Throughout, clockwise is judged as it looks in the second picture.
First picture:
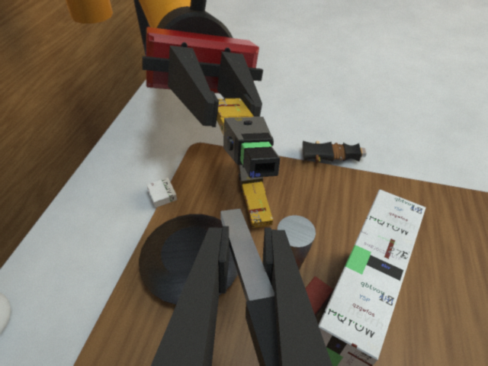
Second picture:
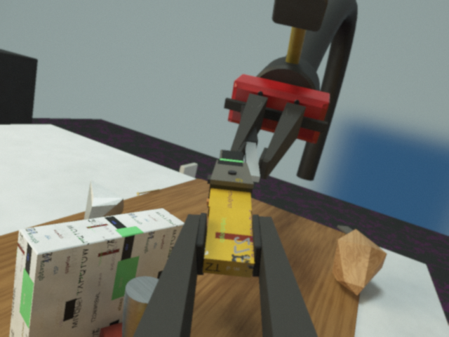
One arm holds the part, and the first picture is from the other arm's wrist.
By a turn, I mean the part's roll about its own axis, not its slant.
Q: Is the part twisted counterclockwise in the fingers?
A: No
